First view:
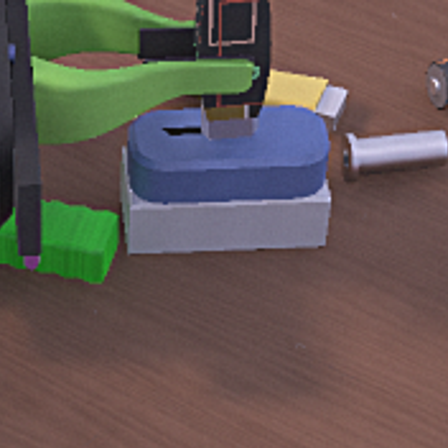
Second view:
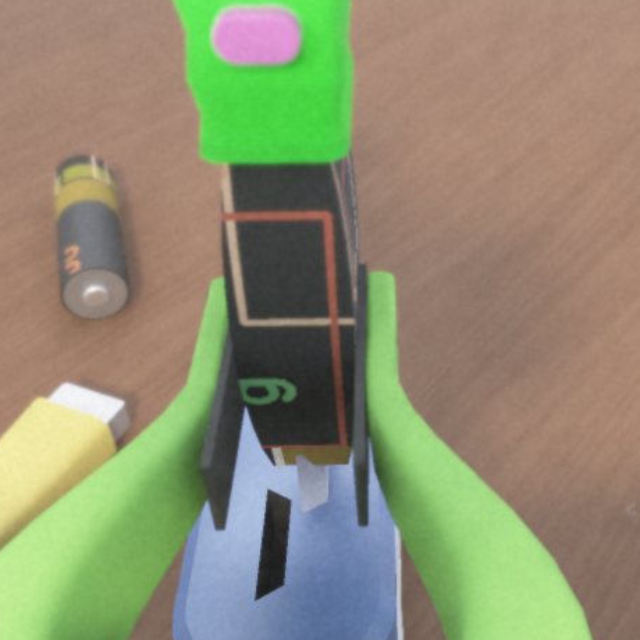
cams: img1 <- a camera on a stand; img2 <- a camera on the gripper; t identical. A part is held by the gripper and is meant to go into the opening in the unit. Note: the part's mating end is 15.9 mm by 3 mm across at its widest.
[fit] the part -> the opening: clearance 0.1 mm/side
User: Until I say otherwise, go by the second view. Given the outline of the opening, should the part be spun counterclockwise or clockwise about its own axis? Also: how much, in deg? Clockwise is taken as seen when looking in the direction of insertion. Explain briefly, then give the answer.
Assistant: Across its leading end, its midline runs from (307, 463) to (329, 463)
Matched to the opening, that would run from (307, 464) to (329, 463)
So it's rolled about 0°
Answer: 0°

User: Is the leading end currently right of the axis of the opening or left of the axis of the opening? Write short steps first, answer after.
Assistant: Leading end at (318, 463), opening at (274, 541)
Gap along the axis ≈ 2.1 mm
Pushed straight in, it lands at (319, 474)
Its miss has a component of 54.4 px right
Scale that way ≈ 7.93 px/mm
Offset = 54.4 / 7.93 = 6.9 mm
Answer: right

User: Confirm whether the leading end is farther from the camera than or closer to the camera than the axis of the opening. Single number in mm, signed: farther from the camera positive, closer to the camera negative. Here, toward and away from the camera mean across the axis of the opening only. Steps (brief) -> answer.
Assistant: The second view: leading end at (318, 463), opening at (274, 541)
The first view: leading end at (230, 134), opening at (191, 130)
Let g be the gap along the axis, d the offset away from the second view's camera, and s the offset to the right in the second view
s ≈ 6.9 mm
In the second view it looks 8.3 mm out along the axis: 0.6 g + 0.8 d - 0.04 s = 8.3
In the first view it looks 10.9 mm across the axis (right is positive): 0.95 d + 0.33 s = 10.9
Solving: g = 2.2 mm, d = 9.1 mm
Answer: +9.1

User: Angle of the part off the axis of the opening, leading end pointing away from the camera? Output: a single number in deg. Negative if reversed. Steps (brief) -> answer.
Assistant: If it were straight, the part would be seen about 41° from end-on
It's seen about 38° from end-on
Its back end leans 41 - 38 = 3° closer to the camera, so its leading end points farther from the camera
Answer: +3

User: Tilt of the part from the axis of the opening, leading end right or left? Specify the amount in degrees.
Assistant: left, 1°
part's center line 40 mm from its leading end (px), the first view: (233, 10)
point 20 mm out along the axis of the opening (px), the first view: (195, 69)
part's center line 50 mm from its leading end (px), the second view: (285, 134)
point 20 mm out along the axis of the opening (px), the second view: (254, 429)
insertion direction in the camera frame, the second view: [0.03, 0.79, 0.61]
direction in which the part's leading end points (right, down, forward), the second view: [0.01, 0.76, 0.65]
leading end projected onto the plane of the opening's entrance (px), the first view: (229, 140)

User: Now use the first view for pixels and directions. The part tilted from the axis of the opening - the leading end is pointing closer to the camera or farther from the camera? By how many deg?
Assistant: farther, 2°

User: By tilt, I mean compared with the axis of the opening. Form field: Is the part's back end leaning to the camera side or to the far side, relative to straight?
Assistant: The back end leans 2° to the camera side.

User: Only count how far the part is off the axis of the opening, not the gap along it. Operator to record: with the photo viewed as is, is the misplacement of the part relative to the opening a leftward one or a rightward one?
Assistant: Rightward

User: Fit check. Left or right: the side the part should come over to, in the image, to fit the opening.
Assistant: Left

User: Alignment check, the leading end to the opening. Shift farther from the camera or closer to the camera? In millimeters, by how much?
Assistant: farther, 3.4 mm

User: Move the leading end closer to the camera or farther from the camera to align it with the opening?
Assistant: farther
